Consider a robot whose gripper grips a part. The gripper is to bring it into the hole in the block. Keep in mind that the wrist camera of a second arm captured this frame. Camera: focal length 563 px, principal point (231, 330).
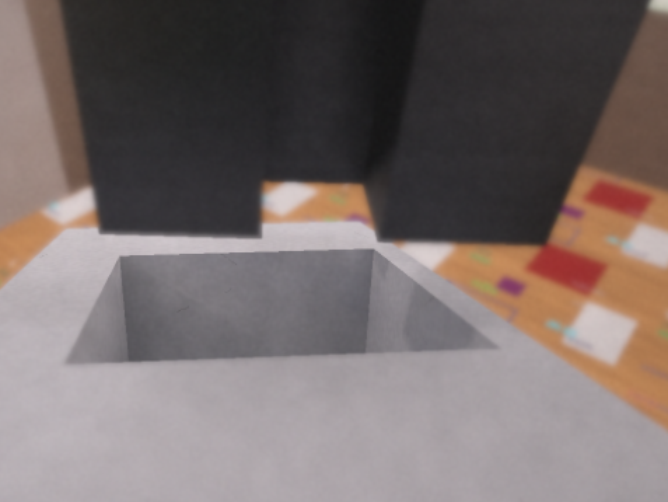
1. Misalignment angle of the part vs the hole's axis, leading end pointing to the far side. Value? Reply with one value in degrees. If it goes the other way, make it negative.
19

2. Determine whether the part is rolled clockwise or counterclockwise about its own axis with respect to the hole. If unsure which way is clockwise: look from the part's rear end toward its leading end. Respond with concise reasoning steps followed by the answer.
Across its leading end, its midline runs from (138, 145) to (481, 153)
Matched to the hole, that would run from (135, 153) to (475, 145)
So it's rolled about 6° clockwise
Answer: Clockwise

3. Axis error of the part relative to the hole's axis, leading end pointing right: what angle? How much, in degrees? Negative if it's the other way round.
-3

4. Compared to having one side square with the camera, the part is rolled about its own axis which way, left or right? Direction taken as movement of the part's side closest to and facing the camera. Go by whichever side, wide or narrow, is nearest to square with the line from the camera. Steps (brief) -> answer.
Across its leading end, its midline runs from (138, 145) to (481, 153)
Square to the camera, that would run from (141, 139) to (485, 159)
So it's rolled about 5° right
Answer: Right

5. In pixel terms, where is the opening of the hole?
(262, 290)

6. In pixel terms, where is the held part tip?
(307, 149)

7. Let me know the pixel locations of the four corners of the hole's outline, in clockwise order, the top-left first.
(119, 255), (373, 248), (501, 348), (63, 365)

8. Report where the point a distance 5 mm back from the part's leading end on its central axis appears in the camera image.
(313, 90)

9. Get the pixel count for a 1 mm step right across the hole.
10.4

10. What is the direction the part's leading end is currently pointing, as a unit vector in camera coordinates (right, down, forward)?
[0.00, 0.76, 0.65]

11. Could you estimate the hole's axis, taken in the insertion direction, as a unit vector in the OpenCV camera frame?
[0.01, 0.93, 0.37]

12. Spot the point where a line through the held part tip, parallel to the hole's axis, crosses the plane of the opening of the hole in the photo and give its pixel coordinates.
(303, 289)

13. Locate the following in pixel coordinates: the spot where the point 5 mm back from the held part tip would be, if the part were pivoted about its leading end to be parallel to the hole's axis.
(310, 87)
